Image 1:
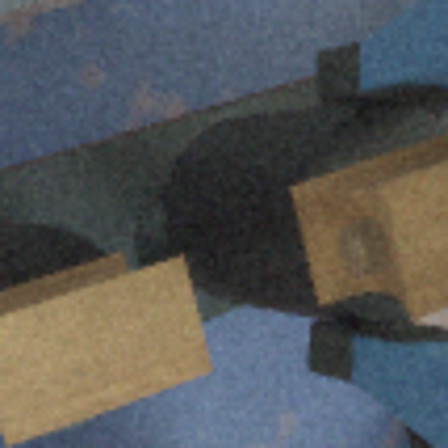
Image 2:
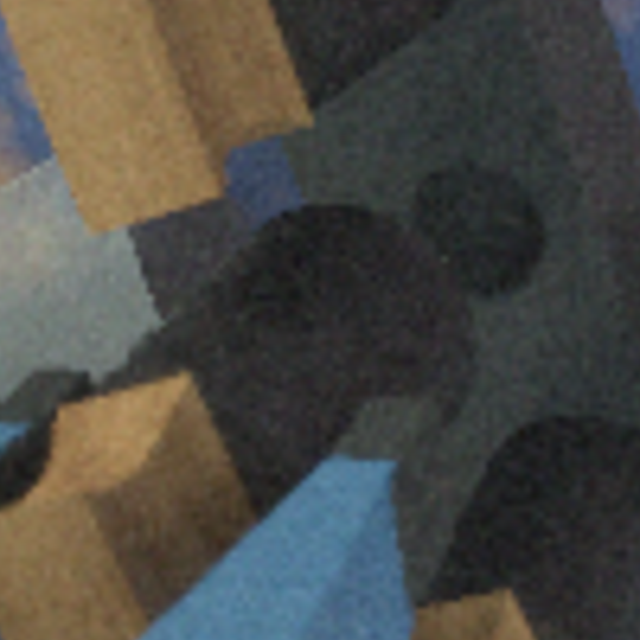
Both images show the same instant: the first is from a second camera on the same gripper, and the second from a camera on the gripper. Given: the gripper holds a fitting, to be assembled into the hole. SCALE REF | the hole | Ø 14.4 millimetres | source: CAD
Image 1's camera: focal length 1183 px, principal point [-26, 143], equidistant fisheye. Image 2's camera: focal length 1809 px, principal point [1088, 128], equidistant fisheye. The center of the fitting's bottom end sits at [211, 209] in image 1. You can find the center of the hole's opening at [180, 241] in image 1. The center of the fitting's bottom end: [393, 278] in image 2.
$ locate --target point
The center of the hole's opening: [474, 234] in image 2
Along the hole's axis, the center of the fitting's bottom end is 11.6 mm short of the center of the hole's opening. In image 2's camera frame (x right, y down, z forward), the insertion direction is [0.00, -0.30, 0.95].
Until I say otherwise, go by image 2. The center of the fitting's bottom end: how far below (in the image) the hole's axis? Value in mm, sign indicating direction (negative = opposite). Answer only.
0

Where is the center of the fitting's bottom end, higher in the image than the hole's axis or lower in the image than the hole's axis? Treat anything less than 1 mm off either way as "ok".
ok

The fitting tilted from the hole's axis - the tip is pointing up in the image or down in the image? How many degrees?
0.7° up

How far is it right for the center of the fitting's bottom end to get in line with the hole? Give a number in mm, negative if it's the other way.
5

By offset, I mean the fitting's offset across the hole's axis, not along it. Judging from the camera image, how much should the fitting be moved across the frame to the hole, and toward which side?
5 mm toward the right

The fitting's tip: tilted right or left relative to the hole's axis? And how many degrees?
0.9° left
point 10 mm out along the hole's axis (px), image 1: [208, 242]
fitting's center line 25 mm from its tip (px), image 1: [292, 211]
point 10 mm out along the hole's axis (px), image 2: [443, 270]
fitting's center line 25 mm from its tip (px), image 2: [300, 390]
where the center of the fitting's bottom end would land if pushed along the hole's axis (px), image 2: [431, 235]
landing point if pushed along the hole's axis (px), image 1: [179, 209]
